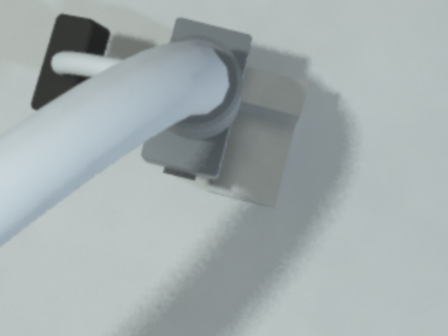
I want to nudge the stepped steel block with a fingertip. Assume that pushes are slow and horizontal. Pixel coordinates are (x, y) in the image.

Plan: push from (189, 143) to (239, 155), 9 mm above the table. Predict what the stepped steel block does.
It slides, and turns counterclockwise by about 20° (seen from above).
